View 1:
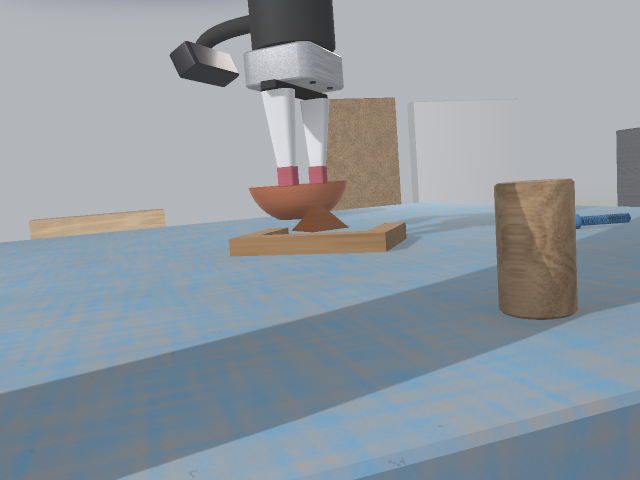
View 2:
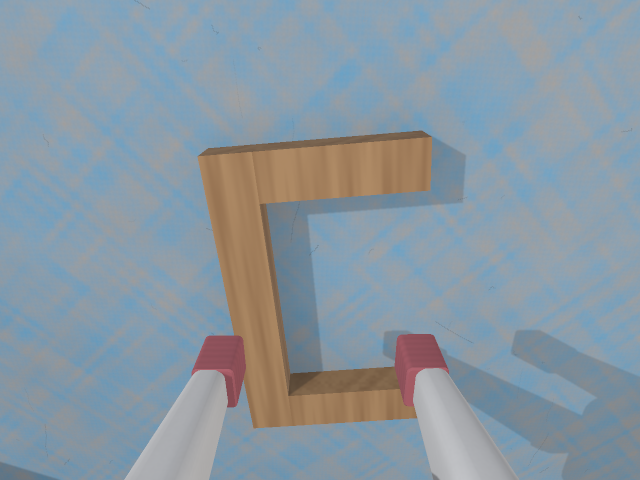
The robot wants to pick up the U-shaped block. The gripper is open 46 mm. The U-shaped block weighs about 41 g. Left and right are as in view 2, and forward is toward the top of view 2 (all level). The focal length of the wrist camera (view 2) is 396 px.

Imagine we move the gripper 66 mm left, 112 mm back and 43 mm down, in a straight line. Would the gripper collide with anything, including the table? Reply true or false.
false

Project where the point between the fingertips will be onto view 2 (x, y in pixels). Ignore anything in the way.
(192, 470)

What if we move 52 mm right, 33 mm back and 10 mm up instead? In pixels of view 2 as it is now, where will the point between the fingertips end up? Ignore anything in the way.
(484, 456)

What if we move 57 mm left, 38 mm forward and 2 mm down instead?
(111, 236)
